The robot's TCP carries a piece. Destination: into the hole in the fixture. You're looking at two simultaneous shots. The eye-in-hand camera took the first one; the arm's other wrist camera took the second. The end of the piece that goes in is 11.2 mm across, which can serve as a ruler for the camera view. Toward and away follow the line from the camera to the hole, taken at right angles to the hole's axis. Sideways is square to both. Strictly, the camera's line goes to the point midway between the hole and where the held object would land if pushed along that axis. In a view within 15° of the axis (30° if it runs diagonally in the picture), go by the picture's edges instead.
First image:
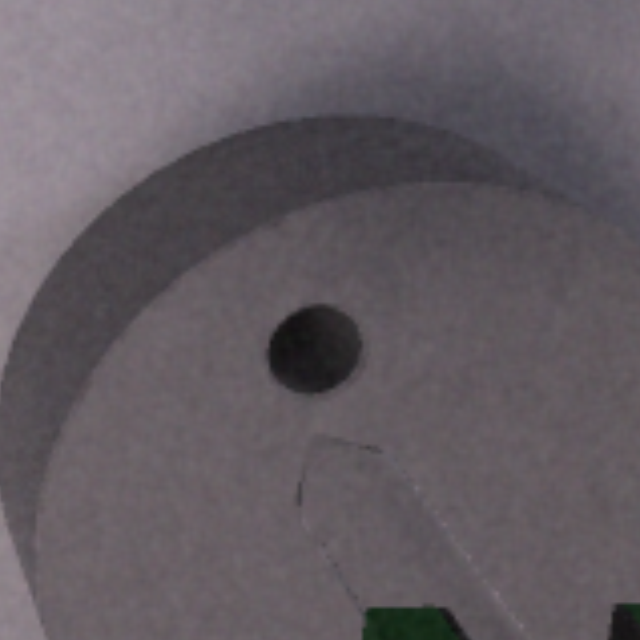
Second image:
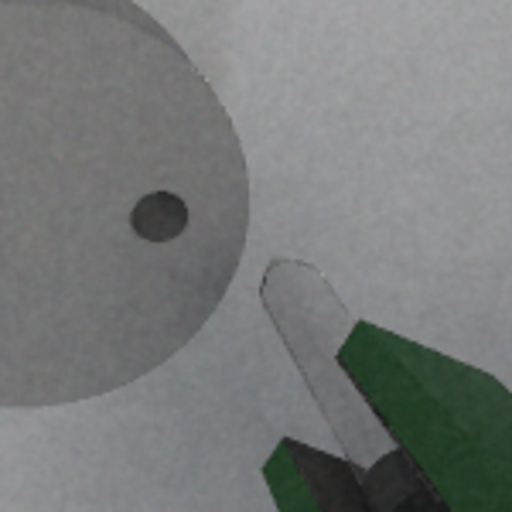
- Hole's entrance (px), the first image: (317, 353)
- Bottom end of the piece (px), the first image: (317, 445)
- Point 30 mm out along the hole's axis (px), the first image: (411, 459)
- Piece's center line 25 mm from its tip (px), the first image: (408, 578)
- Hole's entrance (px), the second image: (160, 218)
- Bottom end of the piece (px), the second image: (276, 263)
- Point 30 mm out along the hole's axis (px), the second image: (189, 288)
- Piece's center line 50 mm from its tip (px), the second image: (385, 440)
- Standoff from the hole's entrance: 39.1 mm
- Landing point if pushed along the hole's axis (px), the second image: (222, 175)
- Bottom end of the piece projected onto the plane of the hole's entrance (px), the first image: (209, 306)

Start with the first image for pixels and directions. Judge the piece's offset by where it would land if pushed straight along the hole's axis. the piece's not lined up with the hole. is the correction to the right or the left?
to the right

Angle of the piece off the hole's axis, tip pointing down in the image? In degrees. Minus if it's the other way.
-2

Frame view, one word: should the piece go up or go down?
down

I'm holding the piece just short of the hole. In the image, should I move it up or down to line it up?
down
